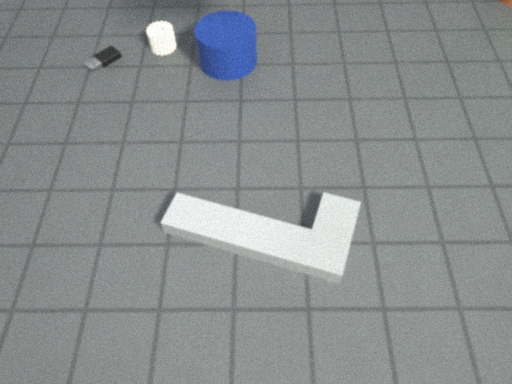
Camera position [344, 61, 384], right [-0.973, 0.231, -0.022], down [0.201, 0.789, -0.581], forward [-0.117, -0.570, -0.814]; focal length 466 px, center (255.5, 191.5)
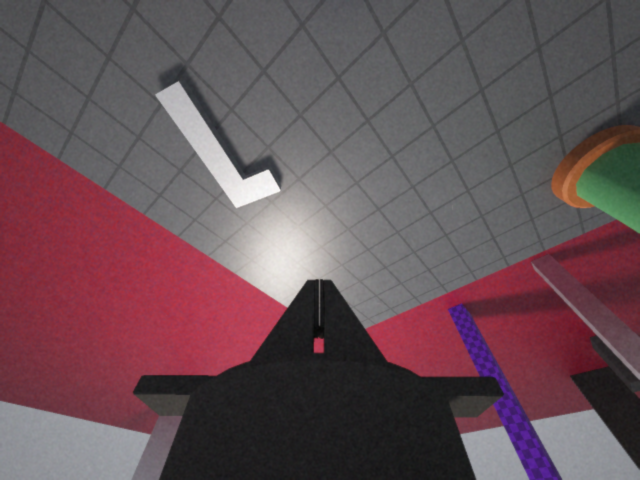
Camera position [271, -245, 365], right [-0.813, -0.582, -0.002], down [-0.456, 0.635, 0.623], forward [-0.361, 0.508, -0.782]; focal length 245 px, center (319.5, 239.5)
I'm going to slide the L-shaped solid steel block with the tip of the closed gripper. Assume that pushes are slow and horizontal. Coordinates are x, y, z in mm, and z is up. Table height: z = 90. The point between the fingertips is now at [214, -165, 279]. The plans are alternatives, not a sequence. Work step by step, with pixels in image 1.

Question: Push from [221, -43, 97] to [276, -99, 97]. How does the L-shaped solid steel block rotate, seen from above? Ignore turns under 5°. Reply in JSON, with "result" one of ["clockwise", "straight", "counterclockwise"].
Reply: Center of mass: [271, 232]
Path: [409, 284] to [305, 229]
Looking along the push, its line passes 15 mm right of the center of mass.
Pushing on the right turns it counterclockwise.
Answer: {"result": "counterclockwise"}

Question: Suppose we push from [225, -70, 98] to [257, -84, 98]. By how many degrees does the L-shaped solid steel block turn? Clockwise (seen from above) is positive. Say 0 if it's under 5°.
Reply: Center of mass: [271, 232]
Path: [388, 249] to [337, 241]
Looking along the push, its line passes 1 mm right of the center of mass.
That leaves almost no lever to turn it.
Answer: 0

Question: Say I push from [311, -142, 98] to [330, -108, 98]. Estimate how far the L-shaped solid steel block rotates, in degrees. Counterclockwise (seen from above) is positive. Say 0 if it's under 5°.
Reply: Center of mass: [271, 232]
Path: [243, 192] to [228, 234]
Looking along the push, its line passes 29 mm right of the center of mass.
Pushing on the right turns it counterclockwise.
Answer: 22

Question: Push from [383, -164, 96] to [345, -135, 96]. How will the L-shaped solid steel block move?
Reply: Center of mass: [271, 232]
Path: [146, 188] to [201, 208]
Looking along the push, its line passes 1 mm right of the center of mass.
That leaves almost no lever to turn it.
Answer: It slides along with almost no turn.

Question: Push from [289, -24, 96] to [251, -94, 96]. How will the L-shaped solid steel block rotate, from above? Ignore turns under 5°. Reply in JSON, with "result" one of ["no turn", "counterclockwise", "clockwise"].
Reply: Center of mass: [271, 232]
Path: [320, 336] to [339, 228]
Looking along the push, its line passes 47 mm right of the center of mass.
Pushing on the right turns it counterclockwise.
Answer: {"result": "counterclockwise"}

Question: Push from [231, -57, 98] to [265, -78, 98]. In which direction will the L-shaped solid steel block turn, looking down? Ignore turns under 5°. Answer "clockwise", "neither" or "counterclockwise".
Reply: Center of mass: [271, 232]
Path: [388, 267] to [328, 251]
Looking along the push, its line passes 4 mm left of the center of mass.
That leaves almost no lever to turn it.
Answer: neither
